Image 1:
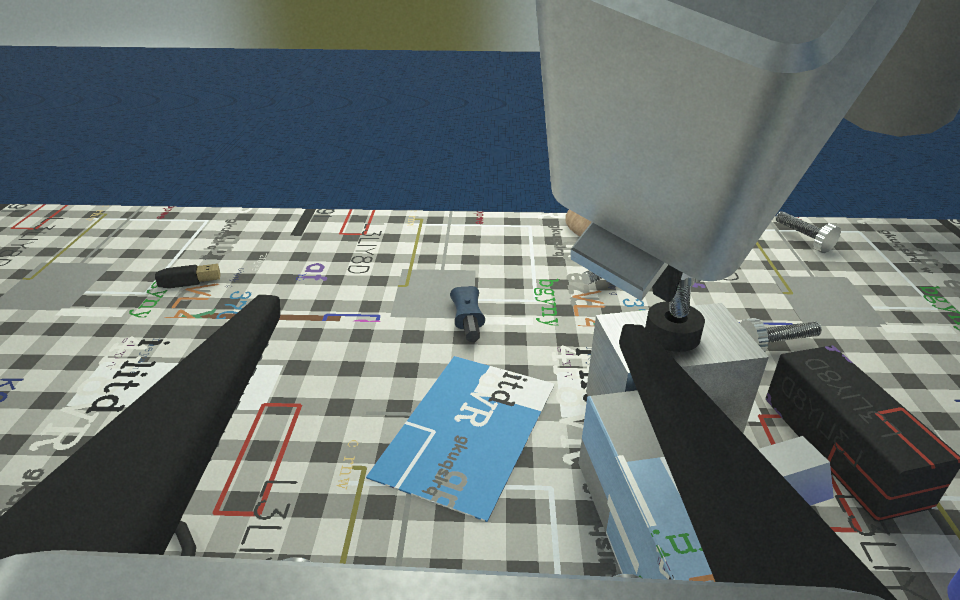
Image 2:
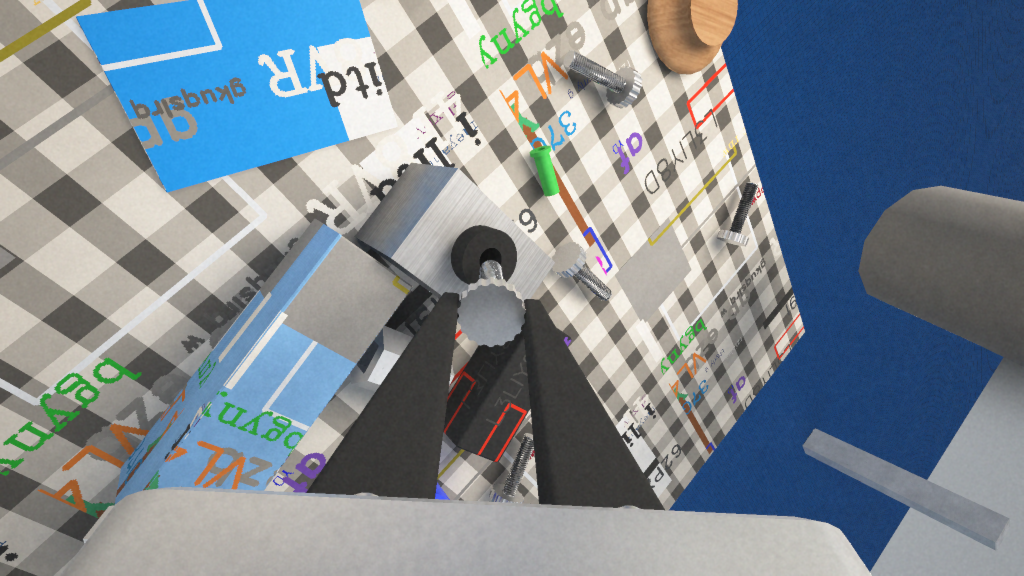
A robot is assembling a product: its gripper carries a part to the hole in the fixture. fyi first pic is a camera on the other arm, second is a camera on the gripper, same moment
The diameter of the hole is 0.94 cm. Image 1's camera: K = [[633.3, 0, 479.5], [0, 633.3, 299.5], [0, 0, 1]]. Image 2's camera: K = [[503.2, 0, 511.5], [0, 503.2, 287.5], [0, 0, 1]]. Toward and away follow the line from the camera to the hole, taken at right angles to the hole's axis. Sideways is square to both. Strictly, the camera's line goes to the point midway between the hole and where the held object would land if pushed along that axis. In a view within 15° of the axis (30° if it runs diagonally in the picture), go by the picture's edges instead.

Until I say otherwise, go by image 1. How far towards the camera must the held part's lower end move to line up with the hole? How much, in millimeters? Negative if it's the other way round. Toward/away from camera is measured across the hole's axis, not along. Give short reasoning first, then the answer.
Image 1: tip at (679, 309), hole at (676, 316)
Image 2: tip at (490, 270), hole at (490, 260)
Let g be the gap along the axis, d the offset away from image 1's camera, and s the offset to the right in image 1
s ≈ 0.6 mm
In image 1 it looks 3.1 mm out along the axis: 0.83 g + 0.55 d = 3.1
In image 2 it looks 3.2 mm across the axis (down is positive): -0.69 d + 0.73 s = 3.2
Solving: g = 6.4 mm, d = -4.0 mm
=> -4.0
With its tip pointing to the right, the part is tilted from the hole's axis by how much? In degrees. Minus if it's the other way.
5
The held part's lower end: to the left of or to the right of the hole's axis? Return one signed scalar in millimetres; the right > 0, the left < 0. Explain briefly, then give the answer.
Tip at (679, 309), hole at (676, 316)
Gap along the axis ≈ 6.4 mm
Pushed straight in, it lands at (676, 322)
Its miss has a component of 1.6 px to the right
Scale that way ≈ 2.54 px/mm
Offset = 1.6 / 2.54 = 0.6 mm
=> 0.6
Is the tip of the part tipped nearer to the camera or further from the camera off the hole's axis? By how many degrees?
Further, 30 deg
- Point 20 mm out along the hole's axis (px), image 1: (685, 275)
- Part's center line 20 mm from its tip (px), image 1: (680, 284)
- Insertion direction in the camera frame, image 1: [0.00, 0.83, 0.56]
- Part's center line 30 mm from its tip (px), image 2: (491, 302)
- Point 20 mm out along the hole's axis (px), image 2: (520, 272)
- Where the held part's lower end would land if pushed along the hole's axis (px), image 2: (482, 266)
